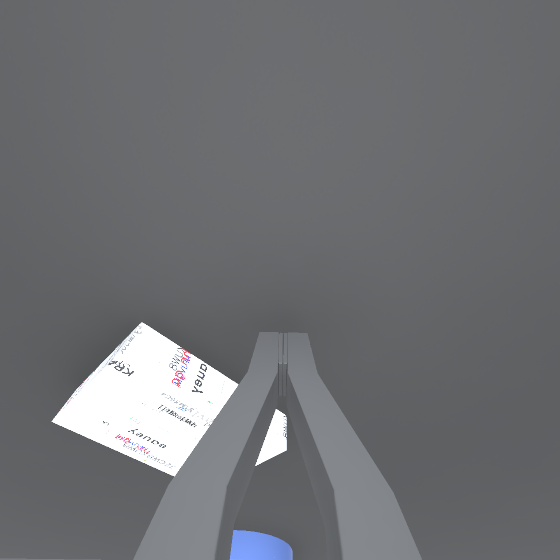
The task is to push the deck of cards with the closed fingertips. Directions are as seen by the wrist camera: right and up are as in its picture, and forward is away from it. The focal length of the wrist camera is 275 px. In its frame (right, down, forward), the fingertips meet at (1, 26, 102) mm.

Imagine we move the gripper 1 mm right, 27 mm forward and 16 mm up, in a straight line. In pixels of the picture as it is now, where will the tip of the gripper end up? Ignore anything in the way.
(284, 300)

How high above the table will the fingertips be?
-19 mm

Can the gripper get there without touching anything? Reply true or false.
false
